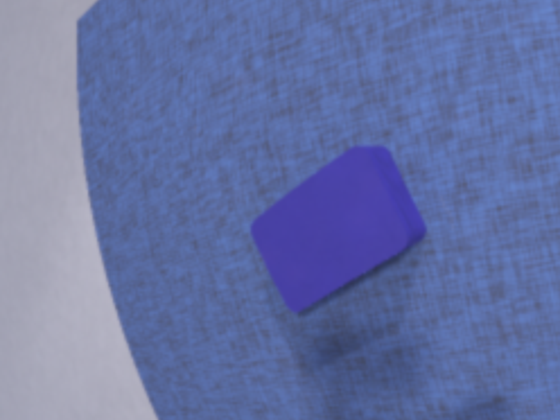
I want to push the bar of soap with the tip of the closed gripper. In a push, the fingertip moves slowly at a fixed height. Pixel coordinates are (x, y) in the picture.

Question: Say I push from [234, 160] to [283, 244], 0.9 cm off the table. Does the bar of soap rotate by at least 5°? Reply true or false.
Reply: true
